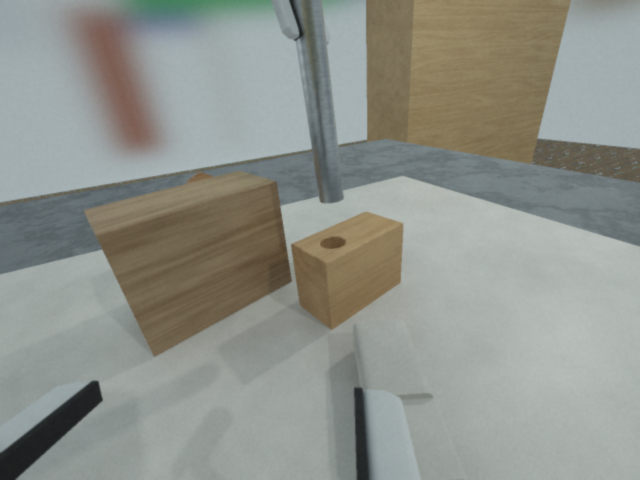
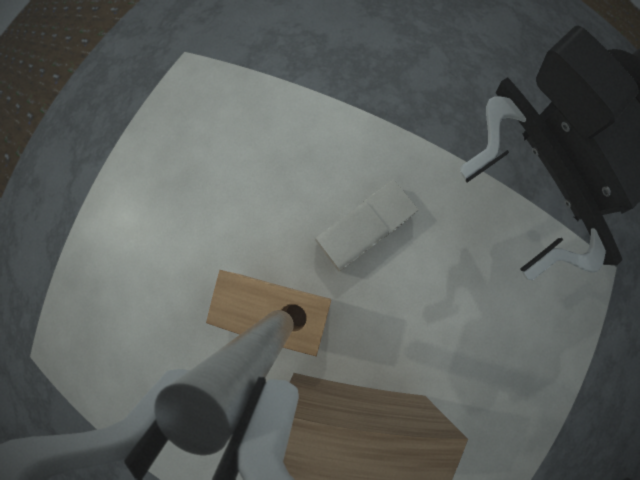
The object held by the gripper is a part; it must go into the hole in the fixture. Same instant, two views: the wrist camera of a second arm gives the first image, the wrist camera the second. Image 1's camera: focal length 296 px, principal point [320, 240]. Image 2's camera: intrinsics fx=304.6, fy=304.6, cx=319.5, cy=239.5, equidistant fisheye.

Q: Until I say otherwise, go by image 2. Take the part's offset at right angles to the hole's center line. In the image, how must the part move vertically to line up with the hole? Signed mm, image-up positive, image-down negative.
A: +0.9 mm
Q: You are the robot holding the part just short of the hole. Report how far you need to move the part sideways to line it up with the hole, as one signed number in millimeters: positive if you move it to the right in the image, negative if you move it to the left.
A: +3.1 mm
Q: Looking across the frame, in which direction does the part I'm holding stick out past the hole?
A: To the left.
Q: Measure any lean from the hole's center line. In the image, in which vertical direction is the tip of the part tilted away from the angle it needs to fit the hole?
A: Up
